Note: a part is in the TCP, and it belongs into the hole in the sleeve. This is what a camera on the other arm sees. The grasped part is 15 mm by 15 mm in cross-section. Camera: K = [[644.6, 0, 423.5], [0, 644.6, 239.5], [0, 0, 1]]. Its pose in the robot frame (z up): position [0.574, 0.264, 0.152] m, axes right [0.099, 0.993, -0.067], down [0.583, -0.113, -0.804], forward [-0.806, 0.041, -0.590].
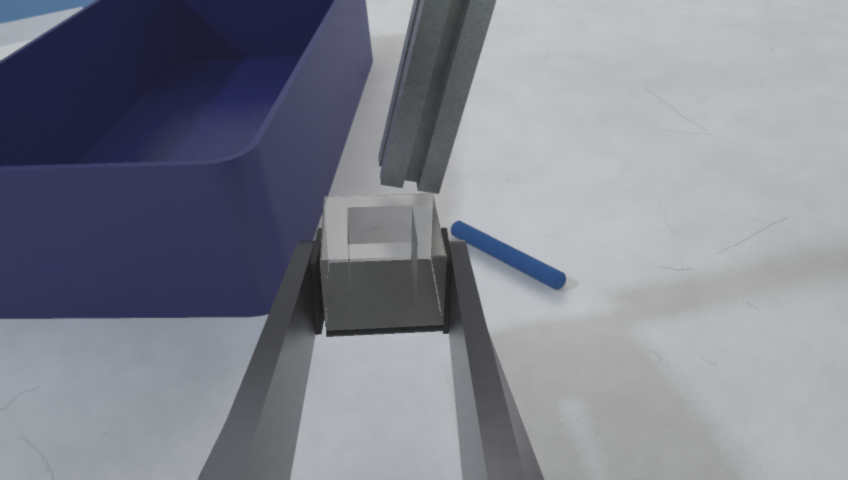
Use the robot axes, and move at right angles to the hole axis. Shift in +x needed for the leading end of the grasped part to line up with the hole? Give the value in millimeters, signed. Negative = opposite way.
+14.3

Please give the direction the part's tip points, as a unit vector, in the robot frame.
[0.01, -0.30, -0.95]

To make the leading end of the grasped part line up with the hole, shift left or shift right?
Left

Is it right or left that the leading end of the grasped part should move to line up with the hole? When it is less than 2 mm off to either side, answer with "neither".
Left

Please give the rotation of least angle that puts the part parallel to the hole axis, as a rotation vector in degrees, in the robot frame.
[12, -1, 0]

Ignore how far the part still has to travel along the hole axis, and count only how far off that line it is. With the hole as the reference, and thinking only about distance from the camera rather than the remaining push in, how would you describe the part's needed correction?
Closer to the camera

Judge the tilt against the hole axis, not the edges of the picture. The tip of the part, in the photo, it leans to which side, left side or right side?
left

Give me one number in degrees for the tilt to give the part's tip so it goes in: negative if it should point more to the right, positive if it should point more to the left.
-12°

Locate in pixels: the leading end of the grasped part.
[407, 174]

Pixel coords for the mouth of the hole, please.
[381, 224]

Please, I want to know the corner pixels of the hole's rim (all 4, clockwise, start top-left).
[347, 207], [412, 205], [417, 241], [347, 244]

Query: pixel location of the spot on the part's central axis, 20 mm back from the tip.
[426, 103]

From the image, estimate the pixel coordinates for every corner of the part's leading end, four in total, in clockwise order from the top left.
[378, 156], [432, 165], [438, 194], [380, 184]

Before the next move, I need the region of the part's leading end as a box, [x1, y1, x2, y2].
[378, 156, 438, 194]

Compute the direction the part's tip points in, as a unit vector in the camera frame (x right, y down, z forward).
[-0.24, 0.80, 0.54]

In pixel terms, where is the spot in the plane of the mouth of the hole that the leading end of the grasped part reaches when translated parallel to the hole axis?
[407, 193]
